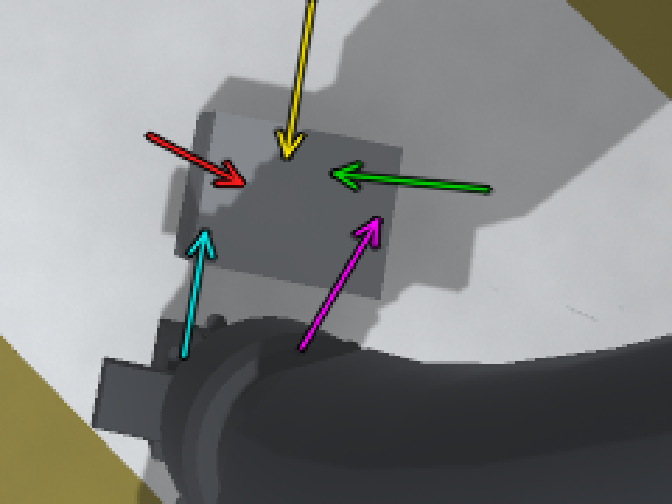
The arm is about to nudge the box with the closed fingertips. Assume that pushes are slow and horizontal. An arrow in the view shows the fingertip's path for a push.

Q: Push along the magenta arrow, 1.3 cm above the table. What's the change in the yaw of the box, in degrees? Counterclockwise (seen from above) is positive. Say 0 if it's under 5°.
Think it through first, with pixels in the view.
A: The push goes from (301, 348) to (376, 221).
In the view, it goes mostly up.
The center of mass is at (285, 202).
The push's line passes right of the center of mass.
Pushing up, right of the center of mass, turns it counterclockwise.
Answer: 43
